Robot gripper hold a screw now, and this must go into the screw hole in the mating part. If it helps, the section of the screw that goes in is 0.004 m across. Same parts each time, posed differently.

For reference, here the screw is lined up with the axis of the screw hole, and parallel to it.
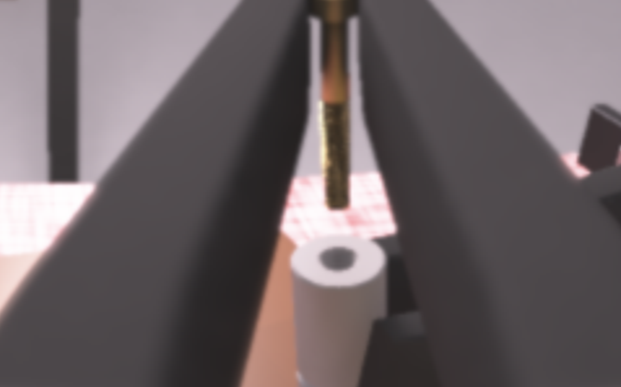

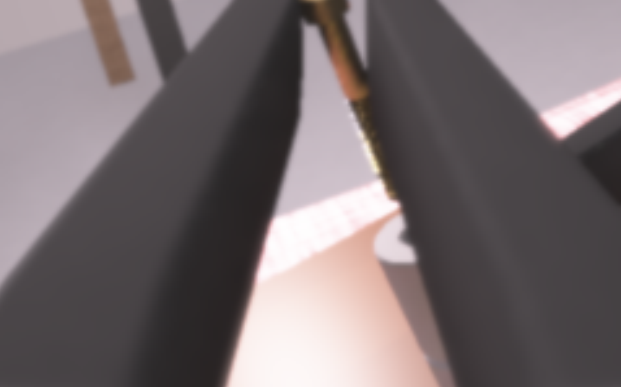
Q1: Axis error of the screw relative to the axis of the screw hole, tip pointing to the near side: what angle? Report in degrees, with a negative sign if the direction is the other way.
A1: -0.2

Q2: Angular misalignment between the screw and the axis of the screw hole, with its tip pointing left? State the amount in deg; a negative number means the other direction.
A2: 1.1

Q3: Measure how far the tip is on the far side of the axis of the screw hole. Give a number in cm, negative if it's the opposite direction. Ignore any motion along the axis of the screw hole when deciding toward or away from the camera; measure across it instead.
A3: -0.1
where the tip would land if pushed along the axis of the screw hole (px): [418, 237]
